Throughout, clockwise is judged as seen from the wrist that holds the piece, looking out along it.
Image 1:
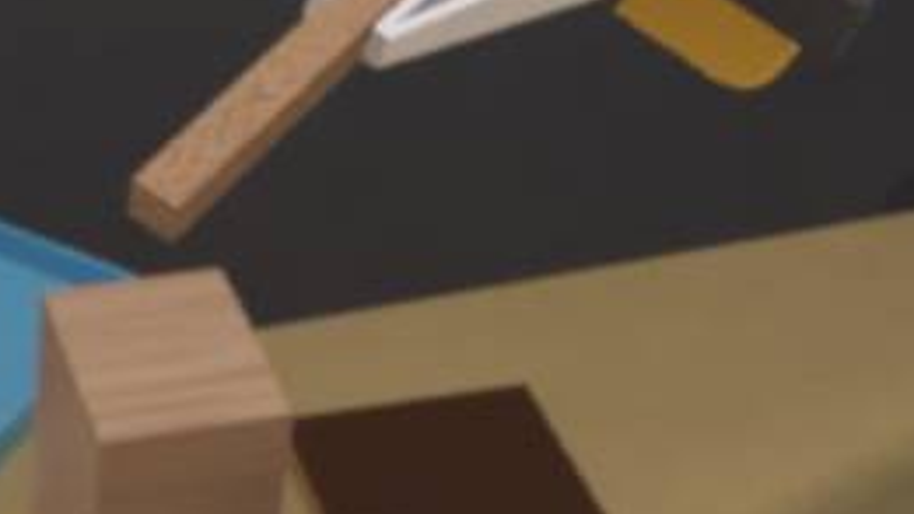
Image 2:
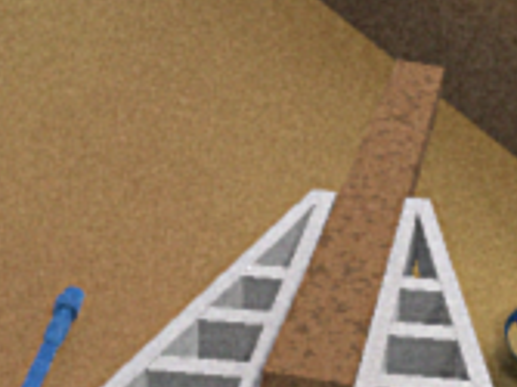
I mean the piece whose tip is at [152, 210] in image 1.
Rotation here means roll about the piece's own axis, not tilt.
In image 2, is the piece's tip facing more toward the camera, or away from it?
away
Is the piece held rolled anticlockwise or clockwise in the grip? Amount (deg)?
clockwise, 5°
